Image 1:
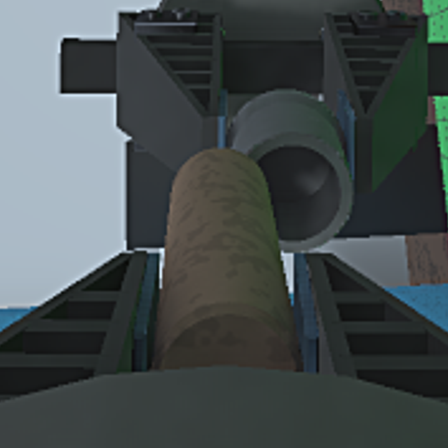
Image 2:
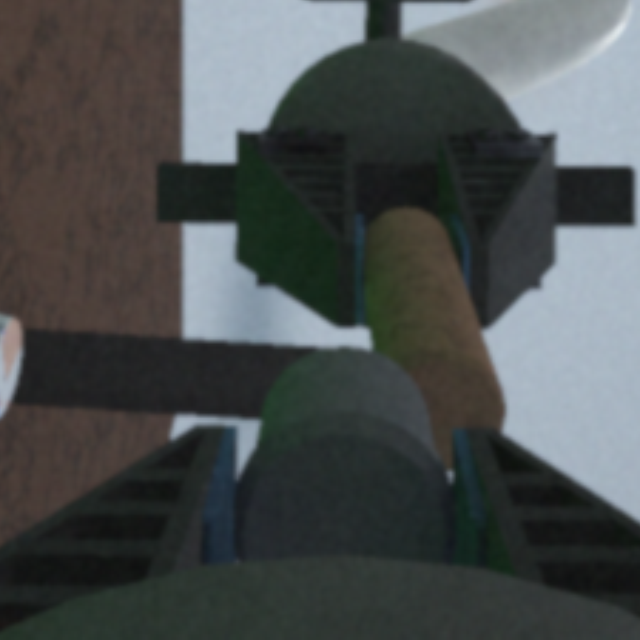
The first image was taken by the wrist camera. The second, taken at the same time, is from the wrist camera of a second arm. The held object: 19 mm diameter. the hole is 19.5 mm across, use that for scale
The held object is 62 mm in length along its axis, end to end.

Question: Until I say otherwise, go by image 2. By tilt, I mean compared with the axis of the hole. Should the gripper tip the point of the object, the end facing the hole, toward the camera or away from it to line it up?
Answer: Toward the camera
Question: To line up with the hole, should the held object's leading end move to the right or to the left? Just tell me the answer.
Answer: left
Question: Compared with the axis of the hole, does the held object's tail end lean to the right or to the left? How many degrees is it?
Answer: 1° left
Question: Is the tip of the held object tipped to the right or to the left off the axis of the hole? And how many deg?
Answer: 1° right
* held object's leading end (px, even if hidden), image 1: (219, 195)
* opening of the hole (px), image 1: (292, 193)
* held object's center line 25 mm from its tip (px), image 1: (222, 252)
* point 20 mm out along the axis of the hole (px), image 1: (301, 244)
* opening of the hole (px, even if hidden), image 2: (345, 429)
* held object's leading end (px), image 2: (443, 415)
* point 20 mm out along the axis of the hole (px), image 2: (345, 366)
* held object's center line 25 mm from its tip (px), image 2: (424, 332)
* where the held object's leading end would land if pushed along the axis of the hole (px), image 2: (445, 425)
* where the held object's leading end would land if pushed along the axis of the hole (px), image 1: (220, 189)
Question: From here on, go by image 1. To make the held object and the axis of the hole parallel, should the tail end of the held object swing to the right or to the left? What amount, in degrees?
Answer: 2° left
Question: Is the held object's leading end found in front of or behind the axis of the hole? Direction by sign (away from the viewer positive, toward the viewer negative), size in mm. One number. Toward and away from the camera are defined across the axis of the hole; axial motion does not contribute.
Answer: -1.9
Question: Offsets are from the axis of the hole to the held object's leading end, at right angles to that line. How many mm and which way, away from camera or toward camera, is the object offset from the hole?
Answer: 1.9 mm toward the camera.
